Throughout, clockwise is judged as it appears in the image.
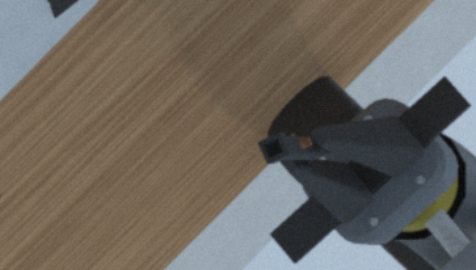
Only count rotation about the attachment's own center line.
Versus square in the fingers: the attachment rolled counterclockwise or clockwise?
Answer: Clockwise
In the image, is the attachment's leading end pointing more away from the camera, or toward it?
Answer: Toward
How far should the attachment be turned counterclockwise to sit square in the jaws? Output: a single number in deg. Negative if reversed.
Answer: +17
